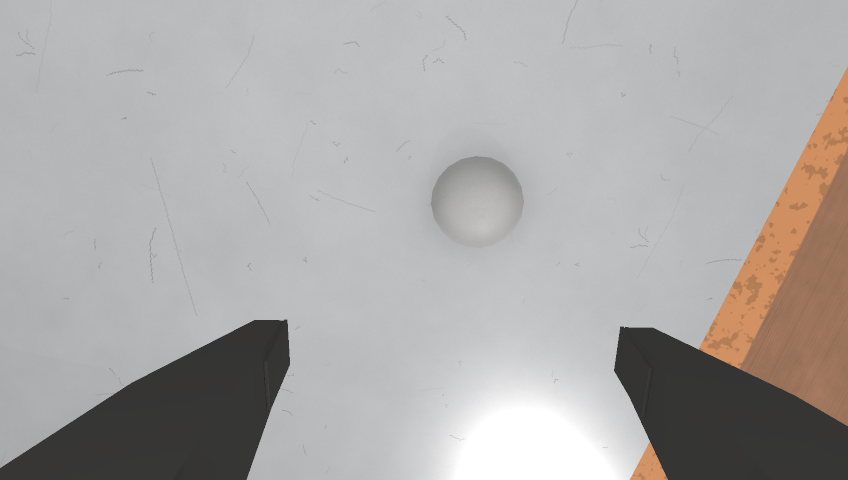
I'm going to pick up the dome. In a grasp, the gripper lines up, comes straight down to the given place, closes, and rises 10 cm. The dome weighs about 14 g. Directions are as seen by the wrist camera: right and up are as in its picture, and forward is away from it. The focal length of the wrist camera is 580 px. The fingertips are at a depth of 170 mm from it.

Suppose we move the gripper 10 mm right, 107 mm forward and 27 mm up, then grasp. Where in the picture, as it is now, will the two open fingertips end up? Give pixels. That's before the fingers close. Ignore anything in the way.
[361, 245] and [562, 249]

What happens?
It slips out as the fingers close.

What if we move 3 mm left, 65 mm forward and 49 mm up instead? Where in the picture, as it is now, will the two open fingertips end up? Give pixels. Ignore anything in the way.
[320, 193] and [556, 198]

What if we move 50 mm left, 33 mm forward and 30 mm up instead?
[167, 241] and [442, 246]

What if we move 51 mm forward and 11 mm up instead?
[320, 290] and [572, 295]

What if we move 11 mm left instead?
[249, 342] and [577, 348]

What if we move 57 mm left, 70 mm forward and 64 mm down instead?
[190, 467] and [423, 471]

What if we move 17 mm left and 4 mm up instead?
[230, 327] and [558, 333]

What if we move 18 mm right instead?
[350, 341] and [677, 348]

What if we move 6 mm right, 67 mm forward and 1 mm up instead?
[342, 311] and [576, 316]
